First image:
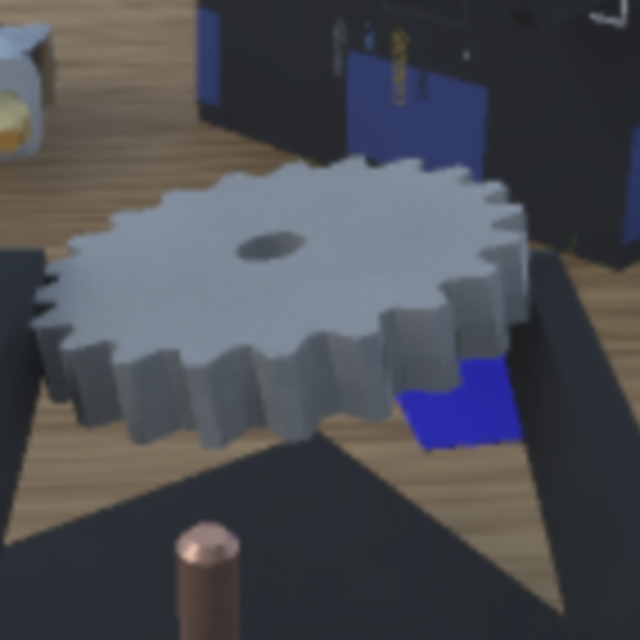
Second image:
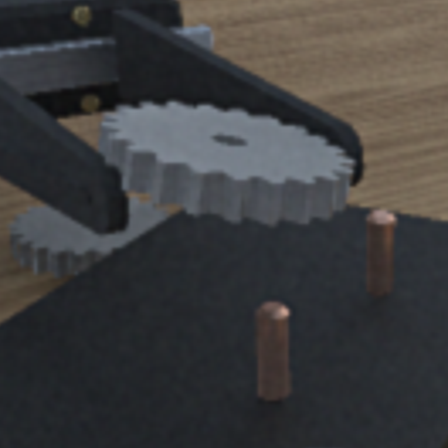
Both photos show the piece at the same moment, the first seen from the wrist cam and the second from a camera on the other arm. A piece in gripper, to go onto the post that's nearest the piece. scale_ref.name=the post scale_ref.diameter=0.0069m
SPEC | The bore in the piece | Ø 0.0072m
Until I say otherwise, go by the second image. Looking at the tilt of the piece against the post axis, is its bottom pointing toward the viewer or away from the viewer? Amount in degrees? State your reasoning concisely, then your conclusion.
If it were straight, the piece would be seen about 71° from end-on
It's seen about 73° from end-on
Its tail end leans 73 - 71 = 2° away from the viewer, so its bottom points toward the viewer
Answer: Toward, 2°
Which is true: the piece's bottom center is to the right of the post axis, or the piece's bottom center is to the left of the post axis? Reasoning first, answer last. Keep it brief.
Bottom at (224, 179), post at (272, 306)
Gap along the axis ≈ 28.7 mm
Pushed straight on, it lands at (228, 309)
Its miss has a component of 43.2 px to the left
Scale that way ≈ 4.75 px/mm
Offset = 43.2 / 4.75 = 9.1 mm
Answer: Left
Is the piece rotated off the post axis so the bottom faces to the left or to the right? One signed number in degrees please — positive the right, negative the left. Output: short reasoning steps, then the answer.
Bottom at (224, 179)
10 mm back along its center line: (231, 130)
If it were straight, that would be at (222, 130)
The difference has a component of 9.3 px to the right
At about 5.11 px/mm, that's 9.3 / 5.11 = 1.8 mm
Its tail end leans asin(1.8 / 10) = 10° that way, so its bottom points to the left
Answer: -10
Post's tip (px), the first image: (207, 535)
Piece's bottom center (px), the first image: (284, 319)
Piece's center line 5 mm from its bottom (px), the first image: (275, 274)
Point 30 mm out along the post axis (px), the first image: (203, 292)
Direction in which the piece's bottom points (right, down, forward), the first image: [0.19, 0.93, 0.31]
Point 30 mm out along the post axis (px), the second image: (269, 171)
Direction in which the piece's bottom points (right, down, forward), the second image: [-0.20, 0.89, 0.41]
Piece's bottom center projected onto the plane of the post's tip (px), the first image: (283, 555)
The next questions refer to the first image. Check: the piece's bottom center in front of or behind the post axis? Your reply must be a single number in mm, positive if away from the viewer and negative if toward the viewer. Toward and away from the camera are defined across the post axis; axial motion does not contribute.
-3.7
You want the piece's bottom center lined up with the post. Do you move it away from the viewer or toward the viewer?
Away
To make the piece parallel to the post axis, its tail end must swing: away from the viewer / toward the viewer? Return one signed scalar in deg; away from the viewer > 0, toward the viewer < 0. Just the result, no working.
-3
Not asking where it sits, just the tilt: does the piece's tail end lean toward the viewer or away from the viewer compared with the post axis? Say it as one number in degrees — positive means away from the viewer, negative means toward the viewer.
3
